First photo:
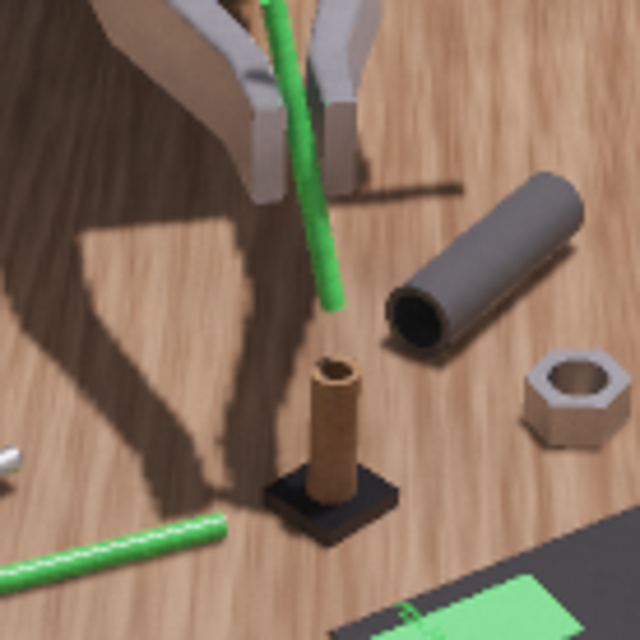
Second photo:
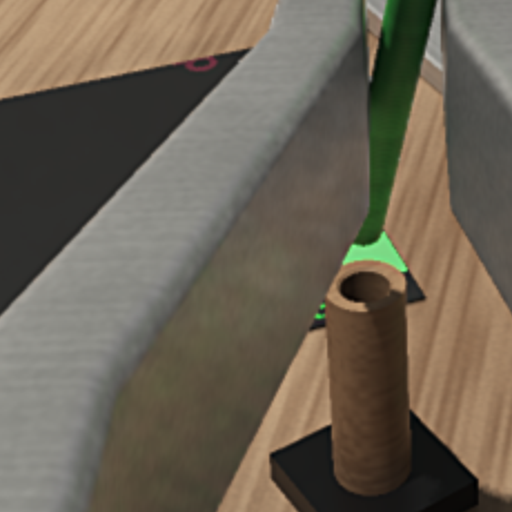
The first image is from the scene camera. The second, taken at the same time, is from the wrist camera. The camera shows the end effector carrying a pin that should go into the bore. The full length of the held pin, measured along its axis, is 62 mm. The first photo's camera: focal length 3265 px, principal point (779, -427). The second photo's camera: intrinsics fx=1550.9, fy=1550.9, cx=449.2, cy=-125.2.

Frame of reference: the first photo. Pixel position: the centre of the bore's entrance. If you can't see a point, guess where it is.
(336, 370)
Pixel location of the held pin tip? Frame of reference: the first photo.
(334, 308)
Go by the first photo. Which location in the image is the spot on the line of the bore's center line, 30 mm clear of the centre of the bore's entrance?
(342, 237)
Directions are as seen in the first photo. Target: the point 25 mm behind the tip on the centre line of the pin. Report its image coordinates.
(309, 183)
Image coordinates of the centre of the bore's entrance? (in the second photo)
(364, 284)
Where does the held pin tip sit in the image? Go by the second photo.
(361, 228)
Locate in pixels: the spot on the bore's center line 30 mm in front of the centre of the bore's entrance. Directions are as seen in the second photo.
(355, 62)
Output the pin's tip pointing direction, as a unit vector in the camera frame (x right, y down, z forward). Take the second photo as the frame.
[-0.16, 0.72, 0.67]
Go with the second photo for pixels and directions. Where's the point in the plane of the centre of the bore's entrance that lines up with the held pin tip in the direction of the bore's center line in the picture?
(365, 308)
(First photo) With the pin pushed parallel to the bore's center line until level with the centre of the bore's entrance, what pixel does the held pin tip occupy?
(332, 356)
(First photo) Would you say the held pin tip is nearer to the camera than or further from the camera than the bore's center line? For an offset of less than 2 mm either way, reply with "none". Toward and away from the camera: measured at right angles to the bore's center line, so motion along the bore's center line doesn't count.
Further
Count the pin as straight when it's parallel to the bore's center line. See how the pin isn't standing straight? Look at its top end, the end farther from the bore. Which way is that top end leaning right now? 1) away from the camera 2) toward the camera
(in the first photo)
1
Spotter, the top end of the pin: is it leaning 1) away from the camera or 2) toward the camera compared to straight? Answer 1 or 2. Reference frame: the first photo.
1
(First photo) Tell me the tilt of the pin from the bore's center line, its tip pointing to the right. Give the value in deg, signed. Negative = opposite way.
13
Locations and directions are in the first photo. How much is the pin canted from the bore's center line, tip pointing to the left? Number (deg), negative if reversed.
-13
